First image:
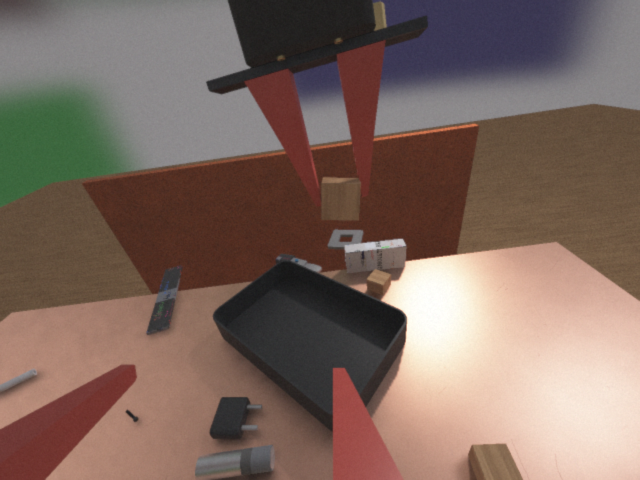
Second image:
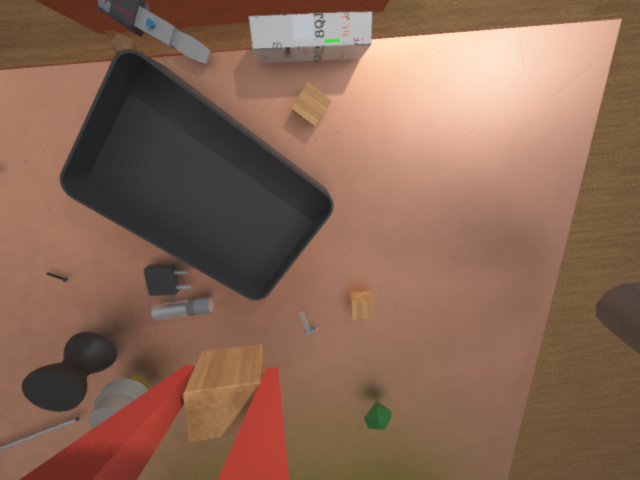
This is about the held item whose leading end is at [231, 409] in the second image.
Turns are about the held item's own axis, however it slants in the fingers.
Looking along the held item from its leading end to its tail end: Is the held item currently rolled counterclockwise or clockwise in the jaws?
clockwise
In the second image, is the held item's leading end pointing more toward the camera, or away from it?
away
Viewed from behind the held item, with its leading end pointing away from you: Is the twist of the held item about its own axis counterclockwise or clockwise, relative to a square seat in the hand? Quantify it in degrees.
counterclockwise, 13 deg
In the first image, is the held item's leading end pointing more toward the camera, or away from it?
toward
